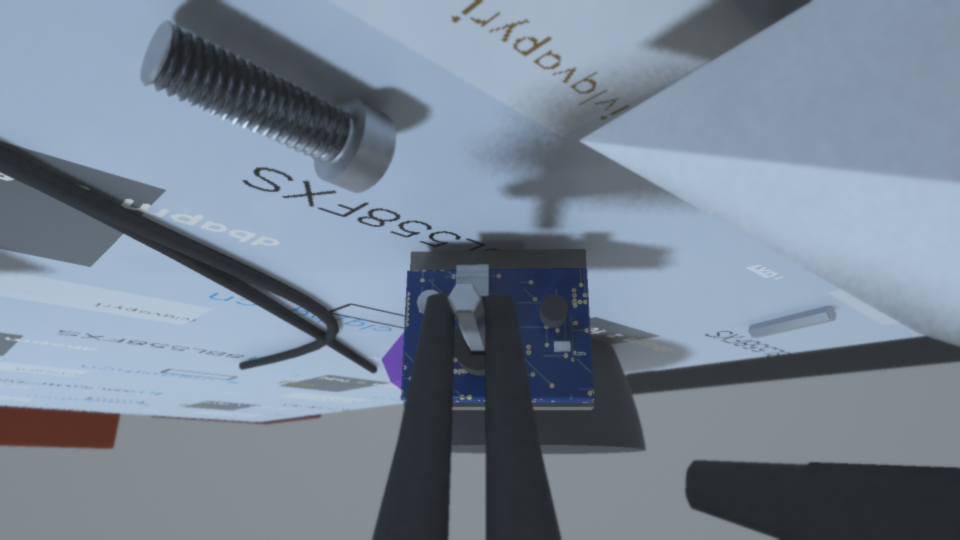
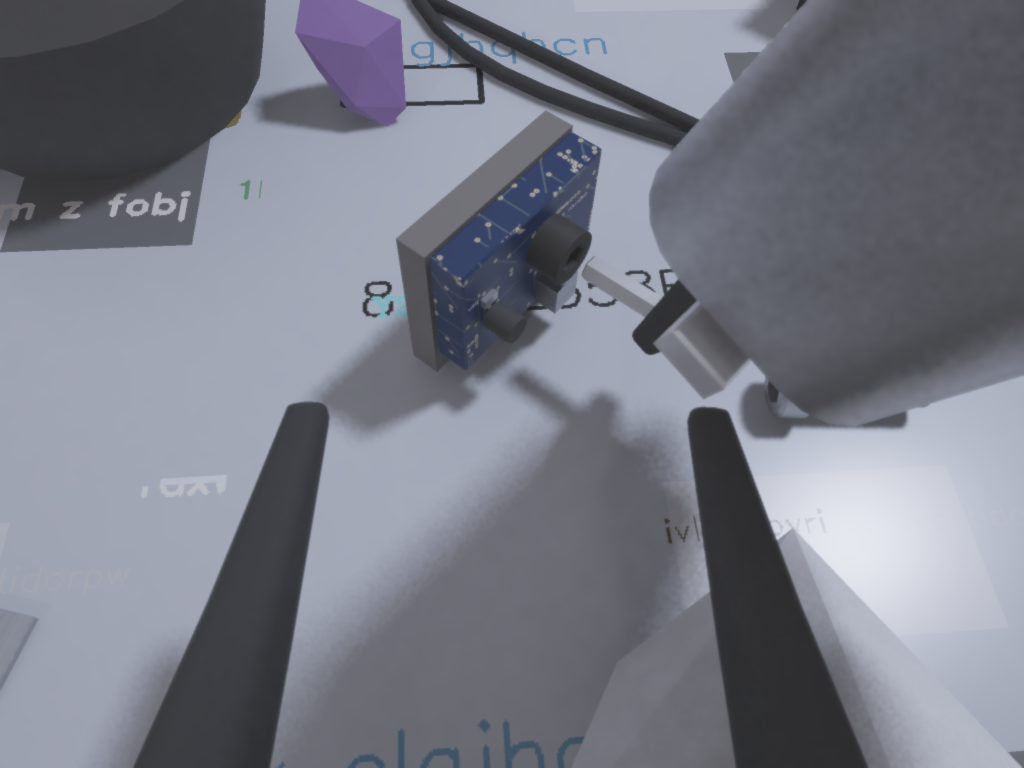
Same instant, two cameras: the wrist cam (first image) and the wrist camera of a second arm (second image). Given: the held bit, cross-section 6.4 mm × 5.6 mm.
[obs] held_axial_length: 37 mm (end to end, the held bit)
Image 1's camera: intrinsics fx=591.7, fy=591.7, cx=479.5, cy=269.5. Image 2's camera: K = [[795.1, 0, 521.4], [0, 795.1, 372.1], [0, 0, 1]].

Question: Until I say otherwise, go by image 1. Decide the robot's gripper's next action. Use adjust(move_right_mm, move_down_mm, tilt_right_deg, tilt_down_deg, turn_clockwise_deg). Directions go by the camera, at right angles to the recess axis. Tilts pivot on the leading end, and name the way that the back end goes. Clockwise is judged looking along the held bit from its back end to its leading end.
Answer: adjust(0.0, 0.0, 0, 0, 0)
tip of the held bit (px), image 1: (477, 339)
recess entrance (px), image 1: (479, 342)
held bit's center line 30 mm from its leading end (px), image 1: (467, 307)
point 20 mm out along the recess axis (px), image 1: (473, 323)
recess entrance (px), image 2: (574, 258)
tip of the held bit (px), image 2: (588, 266)
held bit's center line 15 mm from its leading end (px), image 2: (642, 300)
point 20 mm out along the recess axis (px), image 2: (645, 302)
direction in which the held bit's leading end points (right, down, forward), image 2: [-0.78, -0.54, 0.30]
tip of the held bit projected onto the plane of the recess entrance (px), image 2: (574, 258)
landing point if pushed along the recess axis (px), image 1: (479, 342)
